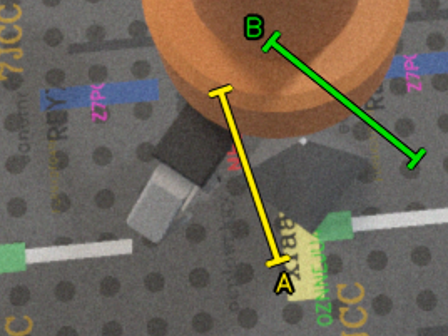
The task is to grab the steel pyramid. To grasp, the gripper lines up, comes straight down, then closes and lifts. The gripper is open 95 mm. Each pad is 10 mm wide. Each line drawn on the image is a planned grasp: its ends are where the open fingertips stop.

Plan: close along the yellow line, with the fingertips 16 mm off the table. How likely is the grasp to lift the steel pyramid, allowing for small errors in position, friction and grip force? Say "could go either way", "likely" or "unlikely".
unlikely
